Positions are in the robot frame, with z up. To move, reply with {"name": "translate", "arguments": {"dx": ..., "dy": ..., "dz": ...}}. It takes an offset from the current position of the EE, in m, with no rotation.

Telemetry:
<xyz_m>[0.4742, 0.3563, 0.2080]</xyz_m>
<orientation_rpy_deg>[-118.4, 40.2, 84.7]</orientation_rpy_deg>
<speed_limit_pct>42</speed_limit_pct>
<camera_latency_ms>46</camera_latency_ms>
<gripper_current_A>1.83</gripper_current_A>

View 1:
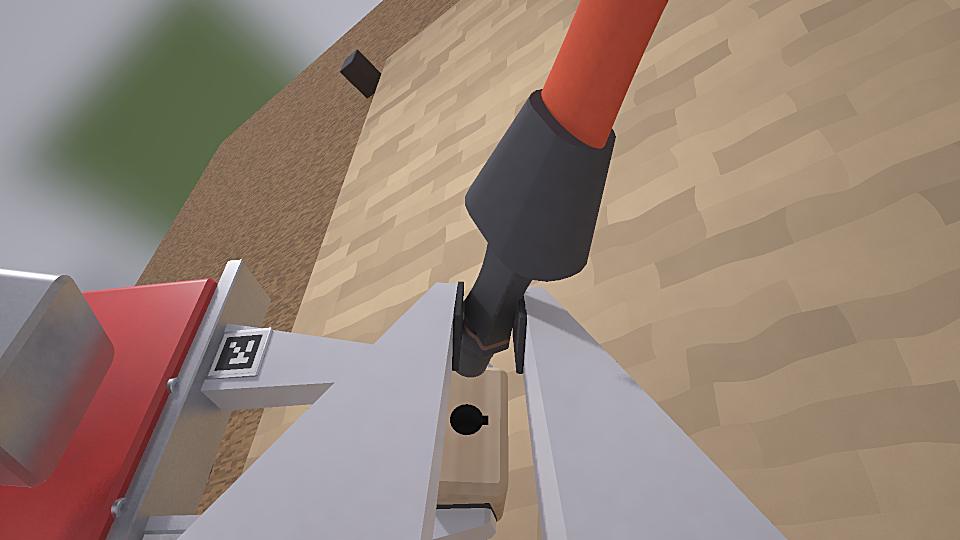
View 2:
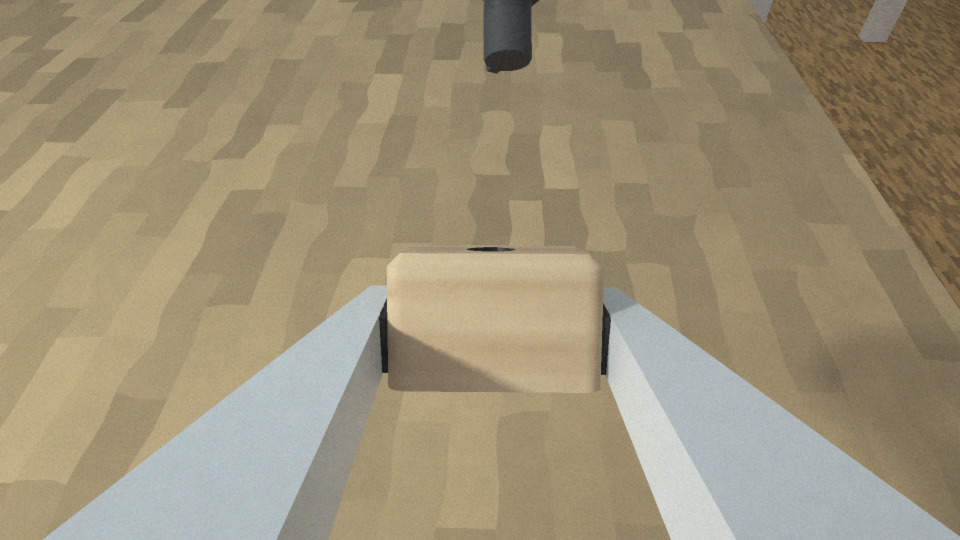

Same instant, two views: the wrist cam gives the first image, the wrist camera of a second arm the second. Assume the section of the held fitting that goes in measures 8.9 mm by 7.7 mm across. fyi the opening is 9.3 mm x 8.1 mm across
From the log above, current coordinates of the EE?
[0.4742, 0.3563, 0.2080]
